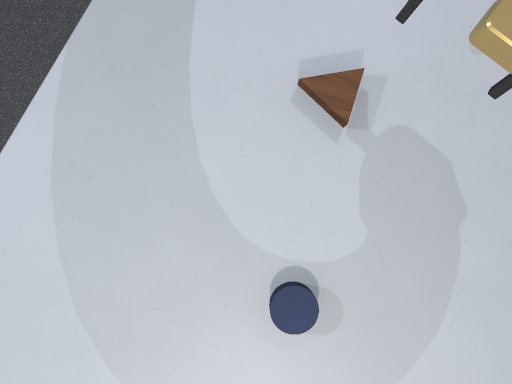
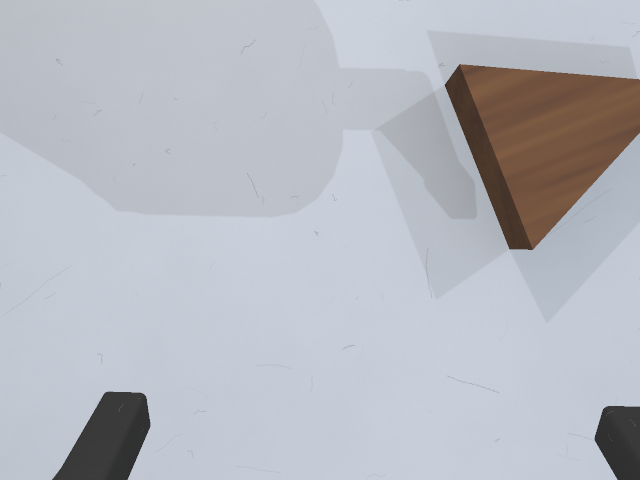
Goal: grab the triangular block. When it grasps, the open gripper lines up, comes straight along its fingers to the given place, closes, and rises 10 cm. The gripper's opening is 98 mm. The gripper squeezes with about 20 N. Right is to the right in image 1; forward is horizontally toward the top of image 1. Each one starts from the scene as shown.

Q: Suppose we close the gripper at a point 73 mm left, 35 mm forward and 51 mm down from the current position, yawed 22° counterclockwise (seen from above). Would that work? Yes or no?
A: No

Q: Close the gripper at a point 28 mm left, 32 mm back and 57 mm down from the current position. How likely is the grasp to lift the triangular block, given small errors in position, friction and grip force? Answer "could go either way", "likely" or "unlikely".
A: unlikely

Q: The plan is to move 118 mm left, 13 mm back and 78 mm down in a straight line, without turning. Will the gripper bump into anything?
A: Yes.
